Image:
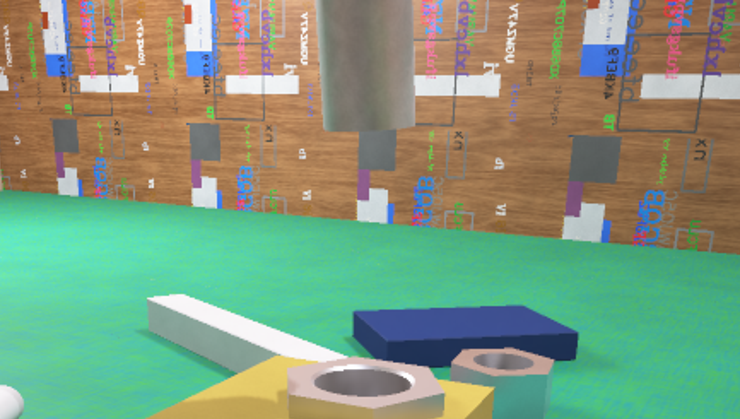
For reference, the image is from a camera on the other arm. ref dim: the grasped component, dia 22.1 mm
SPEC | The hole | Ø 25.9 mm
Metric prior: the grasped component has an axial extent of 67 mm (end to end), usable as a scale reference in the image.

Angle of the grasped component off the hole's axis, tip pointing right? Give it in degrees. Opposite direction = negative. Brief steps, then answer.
Tip at [369, 127]
20 mm back along its center line: [365, 35]
If it were straight, that would be at [372, 35]
The difference has a component of 6.4 px left
At about 4.34 px/mm, that's 6.4 / 4.34 = 1.5 mm
Its rear end leans asin(1.5 / 20) = 4° that way, so its tip points right
Final answer: 4

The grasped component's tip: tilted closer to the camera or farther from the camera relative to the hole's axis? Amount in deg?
4° farther
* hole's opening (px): [362, 379]
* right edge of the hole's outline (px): [411, 381]
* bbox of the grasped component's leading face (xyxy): [323, 123, 415, 131]
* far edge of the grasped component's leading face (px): [369, 123]
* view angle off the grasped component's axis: 86°
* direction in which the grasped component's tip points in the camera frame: [0.05, 0.92, 0.40]
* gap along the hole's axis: 62.9 mm
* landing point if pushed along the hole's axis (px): [362, 378]
